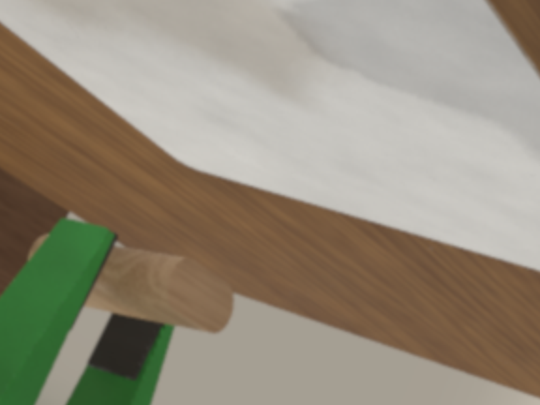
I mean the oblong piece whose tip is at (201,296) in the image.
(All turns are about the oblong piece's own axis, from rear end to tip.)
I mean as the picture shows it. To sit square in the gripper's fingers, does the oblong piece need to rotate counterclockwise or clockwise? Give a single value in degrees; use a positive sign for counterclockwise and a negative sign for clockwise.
-6
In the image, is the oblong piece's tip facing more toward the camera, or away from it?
Toward
